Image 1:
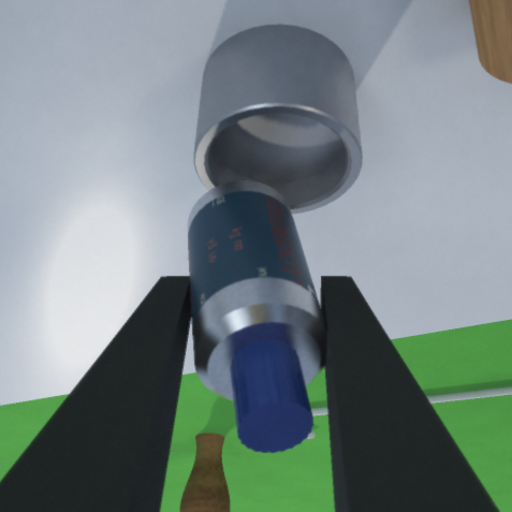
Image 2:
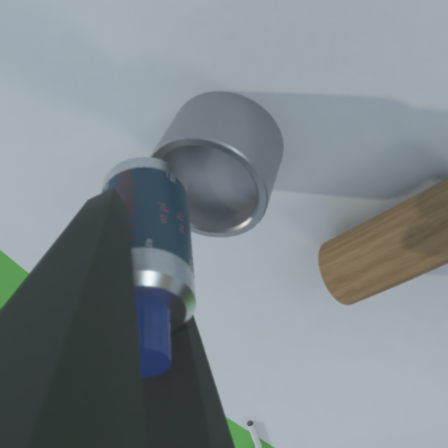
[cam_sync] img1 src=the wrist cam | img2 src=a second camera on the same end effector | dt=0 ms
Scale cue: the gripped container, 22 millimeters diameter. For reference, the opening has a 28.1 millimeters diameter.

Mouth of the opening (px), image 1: [278, 166]
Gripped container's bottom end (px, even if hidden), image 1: [239, 220]
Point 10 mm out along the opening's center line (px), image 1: [277, 205]
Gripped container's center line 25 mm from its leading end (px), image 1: [253, 298]
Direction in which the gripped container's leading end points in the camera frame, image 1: [-0.15, -0.52, 0.84]
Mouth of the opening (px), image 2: [204, 191]
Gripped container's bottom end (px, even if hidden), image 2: [144, 186]
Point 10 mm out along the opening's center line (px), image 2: [192, 216]
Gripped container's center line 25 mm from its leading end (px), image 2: [143, 257]
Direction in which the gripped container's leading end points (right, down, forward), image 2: [-0.01, -0.61, 0.80]
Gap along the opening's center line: 4 mm
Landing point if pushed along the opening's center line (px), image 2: [150, 176]
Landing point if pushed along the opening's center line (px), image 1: [240, 204]
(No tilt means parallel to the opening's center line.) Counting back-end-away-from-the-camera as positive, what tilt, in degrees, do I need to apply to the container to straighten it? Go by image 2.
9.7 degrees
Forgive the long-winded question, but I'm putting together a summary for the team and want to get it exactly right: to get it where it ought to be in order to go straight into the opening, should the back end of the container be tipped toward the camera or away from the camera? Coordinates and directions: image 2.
Away
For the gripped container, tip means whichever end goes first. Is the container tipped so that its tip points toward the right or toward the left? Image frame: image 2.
Its tip points toward the left.
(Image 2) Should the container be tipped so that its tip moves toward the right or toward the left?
Its tip should move toward the right.
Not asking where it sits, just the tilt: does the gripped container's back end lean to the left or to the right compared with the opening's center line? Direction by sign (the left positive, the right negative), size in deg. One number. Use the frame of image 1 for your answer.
-7.9
